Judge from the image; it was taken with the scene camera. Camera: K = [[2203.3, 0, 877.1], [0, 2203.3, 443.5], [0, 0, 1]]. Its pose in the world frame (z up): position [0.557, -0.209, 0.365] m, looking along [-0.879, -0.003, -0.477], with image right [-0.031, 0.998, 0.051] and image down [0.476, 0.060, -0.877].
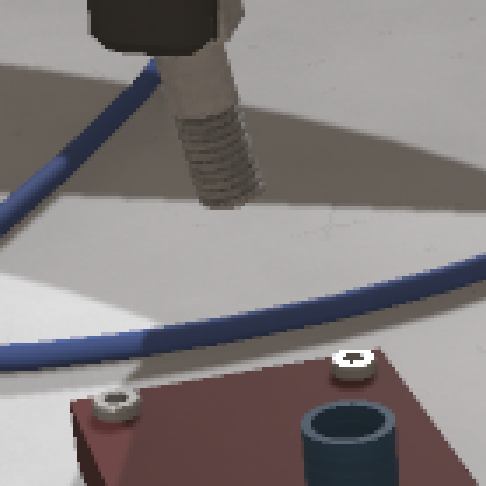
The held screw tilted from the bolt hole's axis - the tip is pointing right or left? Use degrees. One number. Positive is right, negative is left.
10
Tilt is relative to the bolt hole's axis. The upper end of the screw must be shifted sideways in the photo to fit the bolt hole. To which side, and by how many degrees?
Right, 10°
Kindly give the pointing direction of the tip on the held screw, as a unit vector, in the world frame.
[-0.13, 0.14, -0.98]
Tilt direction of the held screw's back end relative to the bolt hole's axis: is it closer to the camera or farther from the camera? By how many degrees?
5° closer
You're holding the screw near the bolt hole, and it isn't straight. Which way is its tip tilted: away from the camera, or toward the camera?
away
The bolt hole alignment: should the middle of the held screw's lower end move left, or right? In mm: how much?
11.3 mm right
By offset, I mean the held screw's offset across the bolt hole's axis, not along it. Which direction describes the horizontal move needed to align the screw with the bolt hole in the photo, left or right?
Right
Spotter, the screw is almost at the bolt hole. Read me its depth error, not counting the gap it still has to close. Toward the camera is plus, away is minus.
-5.5 mm
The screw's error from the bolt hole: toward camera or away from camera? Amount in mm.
Away from camera, 5.5 mm.
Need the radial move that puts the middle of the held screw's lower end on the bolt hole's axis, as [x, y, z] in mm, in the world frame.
[2.0, 12.5, 0.0]
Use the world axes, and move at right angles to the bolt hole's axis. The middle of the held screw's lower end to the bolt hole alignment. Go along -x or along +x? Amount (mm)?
2.0 mm +x
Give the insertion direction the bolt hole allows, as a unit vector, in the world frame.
[0.00, 0.00, -1.00]
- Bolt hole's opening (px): (348, 421)
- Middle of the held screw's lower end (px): (232, 195)
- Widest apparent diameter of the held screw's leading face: 67 px
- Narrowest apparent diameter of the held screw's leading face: 29 px
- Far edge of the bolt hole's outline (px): (346, 404)
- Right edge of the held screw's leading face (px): (264, 188)
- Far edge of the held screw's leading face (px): (231, 180)
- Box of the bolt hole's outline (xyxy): [310, 404, 385, 439]
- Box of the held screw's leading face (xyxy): [199, 179, 264, 211]
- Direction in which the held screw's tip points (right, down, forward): [0.09, 0.81, 0.58]
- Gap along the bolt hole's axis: 28.6 mm
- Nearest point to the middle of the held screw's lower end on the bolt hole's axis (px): (332, 207)
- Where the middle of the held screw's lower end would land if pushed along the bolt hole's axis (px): (252, 408)
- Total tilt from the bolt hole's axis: 11°
